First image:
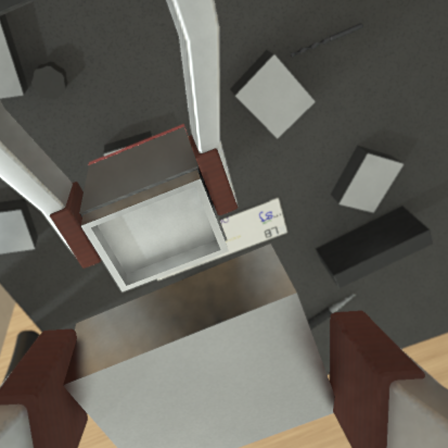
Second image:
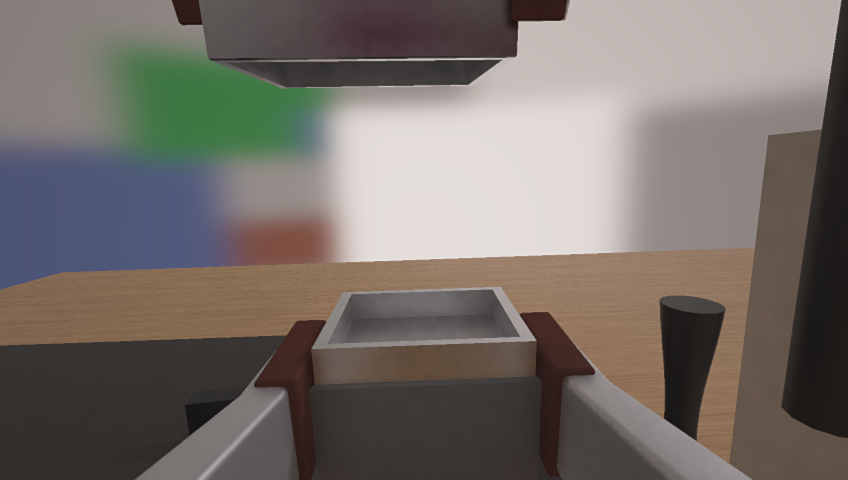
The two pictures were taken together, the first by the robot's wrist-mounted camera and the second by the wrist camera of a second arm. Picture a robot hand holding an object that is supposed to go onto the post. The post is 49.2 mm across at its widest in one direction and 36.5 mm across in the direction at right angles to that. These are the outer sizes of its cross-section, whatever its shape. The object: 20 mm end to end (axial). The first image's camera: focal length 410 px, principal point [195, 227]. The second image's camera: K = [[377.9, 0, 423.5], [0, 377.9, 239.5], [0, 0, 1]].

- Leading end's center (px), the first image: [201, 338]
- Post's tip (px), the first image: [158, 239]
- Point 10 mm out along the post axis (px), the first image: [160, 253]
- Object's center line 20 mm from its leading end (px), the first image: [211, 397]
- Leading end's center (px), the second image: [373, 76]
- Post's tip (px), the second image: [423, 312]
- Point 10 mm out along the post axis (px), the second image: [421, 276]
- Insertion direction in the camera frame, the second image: [0.03, 0.98, 0.20]
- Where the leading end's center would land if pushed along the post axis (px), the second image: [386, 315]
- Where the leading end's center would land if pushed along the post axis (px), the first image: [179, 228]
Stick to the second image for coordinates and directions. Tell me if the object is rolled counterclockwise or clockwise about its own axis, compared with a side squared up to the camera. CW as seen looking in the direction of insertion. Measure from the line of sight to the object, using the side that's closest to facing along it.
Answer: Clockwise
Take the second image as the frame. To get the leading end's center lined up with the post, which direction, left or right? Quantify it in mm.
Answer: Right, 9.6 mm
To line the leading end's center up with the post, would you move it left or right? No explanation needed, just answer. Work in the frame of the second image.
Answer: Right
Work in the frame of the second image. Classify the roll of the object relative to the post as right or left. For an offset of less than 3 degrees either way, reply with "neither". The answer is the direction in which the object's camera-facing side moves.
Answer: neither
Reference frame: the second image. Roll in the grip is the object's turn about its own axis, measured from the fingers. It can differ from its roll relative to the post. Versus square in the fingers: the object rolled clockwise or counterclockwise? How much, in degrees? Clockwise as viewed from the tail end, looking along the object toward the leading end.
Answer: Counterclockwise, 19 degrees
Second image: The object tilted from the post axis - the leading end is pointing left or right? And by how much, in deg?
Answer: 0 degrees
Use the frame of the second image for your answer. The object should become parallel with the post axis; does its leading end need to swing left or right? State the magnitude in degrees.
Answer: 0 degrees
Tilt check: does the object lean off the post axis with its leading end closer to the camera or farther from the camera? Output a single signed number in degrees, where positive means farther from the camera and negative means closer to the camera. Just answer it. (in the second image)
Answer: 4
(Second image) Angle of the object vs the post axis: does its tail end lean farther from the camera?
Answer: No
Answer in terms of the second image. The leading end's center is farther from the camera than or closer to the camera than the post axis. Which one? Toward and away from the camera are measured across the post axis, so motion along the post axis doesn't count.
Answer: Closer
